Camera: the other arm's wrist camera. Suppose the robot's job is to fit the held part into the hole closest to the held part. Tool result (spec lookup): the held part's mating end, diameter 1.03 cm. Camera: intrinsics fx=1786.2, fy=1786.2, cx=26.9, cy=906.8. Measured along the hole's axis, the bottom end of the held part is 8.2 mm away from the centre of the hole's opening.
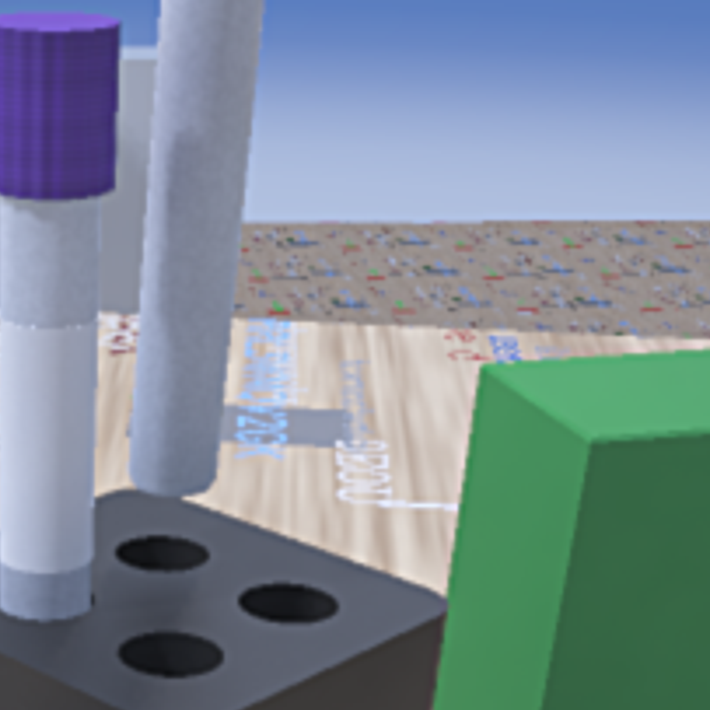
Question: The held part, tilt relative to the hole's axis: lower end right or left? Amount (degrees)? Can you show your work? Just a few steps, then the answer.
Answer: Lower end at [171, 482]
30 mm back along its center line: [194, 211]
If it were straight, that would be at [186, 210]
The difference has a component of 8.4 px right
At about 9.42 px/mm, that's 8.4 / 9.42 = 0.9 mm
Its tail end leans asin(0.9 / 30) = 2° that way, so its lower end points left
Answer: Left, 2°
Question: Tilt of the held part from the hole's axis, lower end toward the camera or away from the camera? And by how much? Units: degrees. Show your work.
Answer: Lower end at [171, 482]
30 mm back along its center line: [194, 211]
If it were straight, that would be at [186, 210]
The difference has a component of 0.5 px toward the camera
At about 2.15 px/mm, that's 0.5 / 2.15 = 0.2 mm
Its tail end leans asin(0.2 / 30) = 0° that way
Answer: 0°
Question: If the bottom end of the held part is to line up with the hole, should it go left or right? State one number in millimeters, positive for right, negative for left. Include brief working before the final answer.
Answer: Lower end at [171, 482], hole at [162, 553]
Gap along the axis ≈ 8.2 mm
Pushed straight in, it lands at [167, 548]
Its miss has a component of 5.7 px right
Scale that way ≈ 8.49 px/mm
Offset = 5.7 / 8.49 = 0.7 mm
Answer: -0.7
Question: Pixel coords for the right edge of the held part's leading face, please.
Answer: [211, 484]
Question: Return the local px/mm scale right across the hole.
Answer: 8.5
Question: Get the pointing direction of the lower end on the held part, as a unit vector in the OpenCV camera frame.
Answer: [-0.04, 0.83, 0.56]
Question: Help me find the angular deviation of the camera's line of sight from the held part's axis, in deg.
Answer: 69°
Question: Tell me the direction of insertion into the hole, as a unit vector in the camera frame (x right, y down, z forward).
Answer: [-0.01, 0.83, 0.55]
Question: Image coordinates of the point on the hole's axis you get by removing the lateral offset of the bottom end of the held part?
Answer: [165, 486]
